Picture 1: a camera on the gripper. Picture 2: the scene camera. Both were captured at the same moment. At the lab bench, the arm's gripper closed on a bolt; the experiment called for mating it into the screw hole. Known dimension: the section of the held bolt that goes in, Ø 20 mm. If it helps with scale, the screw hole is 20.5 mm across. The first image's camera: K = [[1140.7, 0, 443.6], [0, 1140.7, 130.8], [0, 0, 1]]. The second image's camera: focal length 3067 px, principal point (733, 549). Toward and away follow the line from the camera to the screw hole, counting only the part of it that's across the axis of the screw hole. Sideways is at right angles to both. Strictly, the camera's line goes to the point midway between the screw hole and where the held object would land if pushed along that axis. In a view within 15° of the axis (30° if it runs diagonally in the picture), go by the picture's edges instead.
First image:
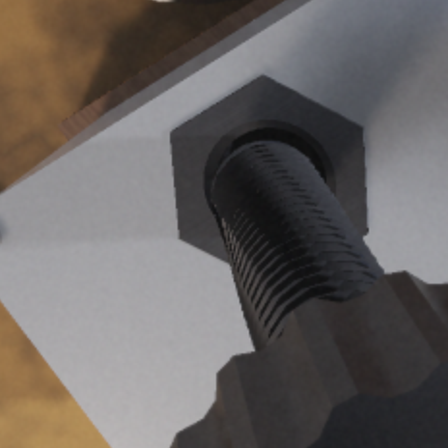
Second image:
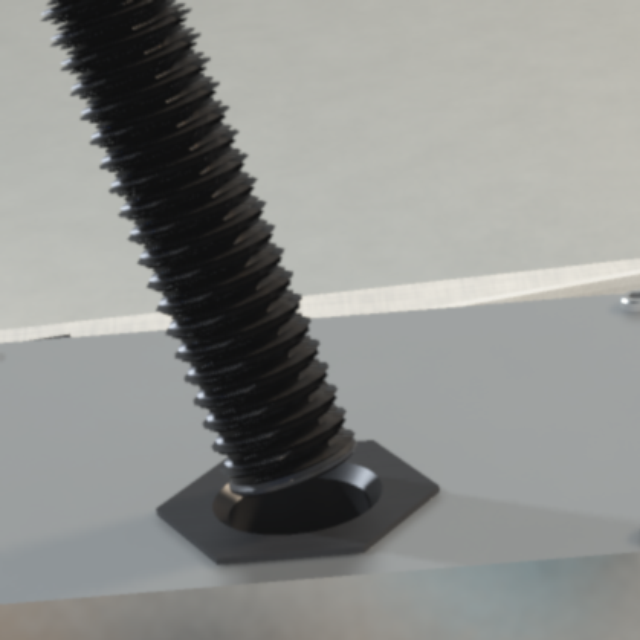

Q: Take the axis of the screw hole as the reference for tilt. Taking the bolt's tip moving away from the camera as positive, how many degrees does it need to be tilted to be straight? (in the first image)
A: -9°
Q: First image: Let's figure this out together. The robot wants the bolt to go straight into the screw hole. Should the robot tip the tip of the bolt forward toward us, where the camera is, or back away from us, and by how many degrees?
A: Forward toward us, 9 degrees.
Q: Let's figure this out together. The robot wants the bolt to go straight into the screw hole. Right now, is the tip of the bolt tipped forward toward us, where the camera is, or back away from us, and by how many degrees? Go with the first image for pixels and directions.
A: Back away from us, 9 degrees.
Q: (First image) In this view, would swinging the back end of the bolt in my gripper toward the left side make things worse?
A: No
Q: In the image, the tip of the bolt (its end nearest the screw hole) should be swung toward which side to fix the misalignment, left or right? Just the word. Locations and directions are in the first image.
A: right
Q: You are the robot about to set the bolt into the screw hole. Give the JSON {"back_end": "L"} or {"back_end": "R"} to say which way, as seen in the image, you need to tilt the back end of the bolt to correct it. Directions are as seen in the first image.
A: {"back_end": "L"}
